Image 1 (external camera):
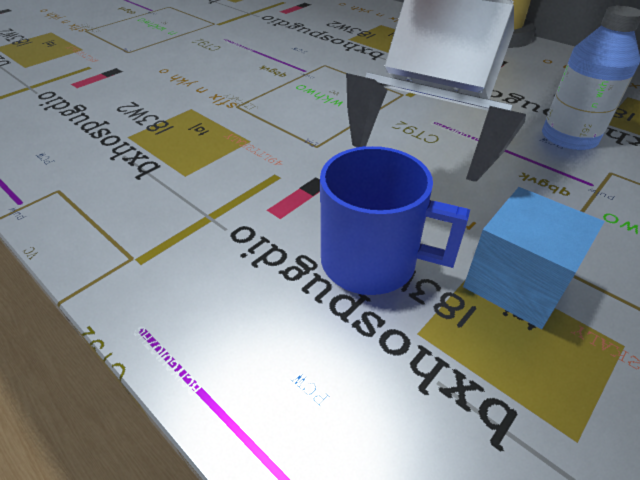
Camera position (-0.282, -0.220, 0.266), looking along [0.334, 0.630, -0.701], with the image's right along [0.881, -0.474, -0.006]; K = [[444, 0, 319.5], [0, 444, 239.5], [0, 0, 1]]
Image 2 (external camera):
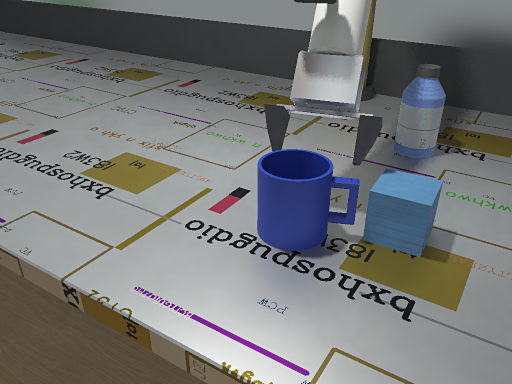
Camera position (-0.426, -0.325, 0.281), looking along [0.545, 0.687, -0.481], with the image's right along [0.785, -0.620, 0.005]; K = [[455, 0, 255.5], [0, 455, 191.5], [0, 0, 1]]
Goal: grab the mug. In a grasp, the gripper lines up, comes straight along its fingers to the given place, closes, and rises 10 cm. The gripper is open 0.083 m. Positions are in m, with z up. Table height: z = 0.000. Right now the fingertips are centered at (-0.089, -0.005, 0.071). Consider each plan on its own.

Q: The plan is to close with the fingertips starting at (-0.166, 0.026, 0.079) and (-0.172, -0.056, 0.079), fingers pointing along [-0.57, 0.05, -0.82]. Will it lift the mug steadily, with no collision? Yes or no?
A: No

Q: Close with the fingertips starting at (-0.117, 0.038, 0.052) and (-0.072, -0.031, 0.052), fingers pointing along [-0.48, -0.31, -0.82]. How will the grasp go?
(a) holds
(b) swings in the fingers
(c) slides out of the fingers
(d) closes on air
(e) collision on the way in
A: c

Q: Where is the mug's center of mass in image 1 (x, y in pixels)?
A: (378, 228)
